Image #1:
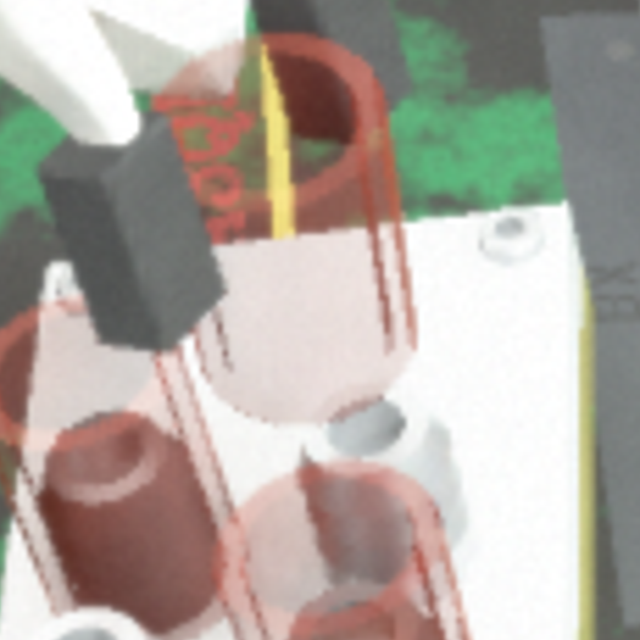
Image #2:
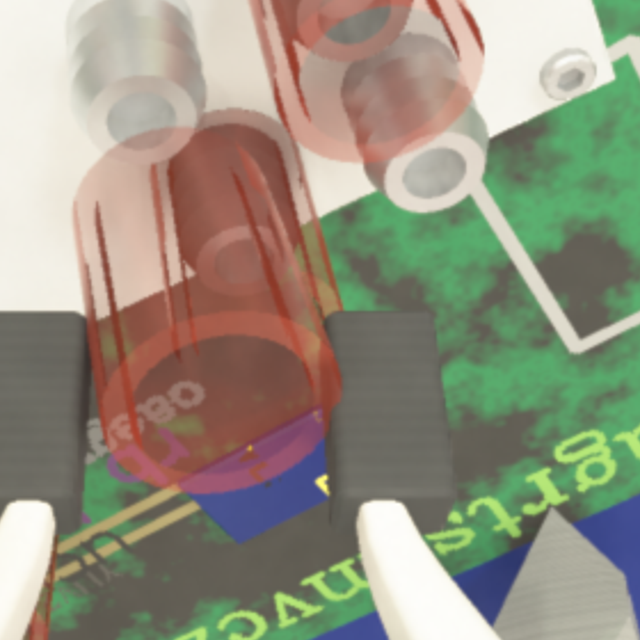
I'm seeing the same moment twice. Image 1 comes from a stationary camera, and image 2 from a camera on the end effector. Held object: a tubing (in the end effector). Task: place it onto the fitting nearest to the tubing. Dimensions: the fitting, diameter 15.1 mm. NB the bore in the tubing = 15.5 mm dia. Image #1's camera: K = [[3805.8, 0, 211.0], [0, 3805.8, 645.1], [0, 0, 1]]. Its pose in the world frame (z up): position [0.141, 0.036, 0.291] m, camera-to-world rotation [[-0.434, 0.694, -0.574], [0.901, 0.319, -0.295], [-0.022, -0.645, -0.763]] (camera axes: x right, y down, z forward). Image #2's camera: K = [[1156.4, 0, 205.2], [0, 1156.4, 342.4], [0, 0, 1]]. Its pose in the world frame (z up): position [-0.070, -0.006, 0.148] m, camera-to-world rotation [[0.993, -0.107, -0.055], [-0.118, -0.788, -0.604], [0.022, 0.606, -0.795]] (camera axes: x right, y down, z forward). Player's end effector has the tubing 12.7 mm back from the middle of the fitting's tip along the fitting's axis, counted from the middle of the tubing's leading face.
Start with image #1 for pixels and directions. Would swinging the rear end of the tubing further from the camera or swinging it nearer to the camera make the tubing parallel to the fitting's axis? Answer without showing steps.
Further
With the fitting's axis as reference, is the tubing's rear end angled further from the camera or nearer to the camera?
Nearer
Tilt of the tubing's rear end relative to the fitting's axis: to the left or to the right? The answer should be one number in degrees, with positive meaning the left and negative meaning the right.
-3.7
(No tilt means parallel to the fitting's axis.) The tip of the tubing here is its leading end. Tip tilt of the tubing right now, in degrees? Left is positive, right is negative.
+3.7°
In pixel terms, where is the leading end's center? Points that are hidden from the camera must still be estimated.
(307, 339)
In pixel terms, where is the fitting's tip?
(365, 427)
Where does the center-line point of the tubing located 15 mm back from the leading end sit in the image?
(287, 231)
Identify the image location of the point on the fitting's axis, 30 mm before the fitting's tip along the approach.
(298, 191)
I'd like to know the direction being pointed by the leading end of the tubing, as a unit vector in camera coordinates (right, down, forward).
[0.14, 0.56, 0.82]
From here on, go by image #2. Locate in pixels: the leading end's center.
(171, 213)
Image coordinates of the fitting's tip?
(141, 121)
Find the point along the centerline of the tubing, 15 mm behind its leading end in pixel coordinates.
(194, 303)
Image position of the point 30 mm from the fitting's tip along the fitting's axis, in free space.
(169, 324)
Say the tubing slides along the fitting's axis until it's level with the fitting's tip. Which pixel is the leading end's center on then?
(159, 136)
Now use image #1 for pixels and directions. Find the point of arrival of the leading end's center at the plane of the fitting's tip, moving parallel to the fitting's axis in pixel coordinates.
(336, 435)
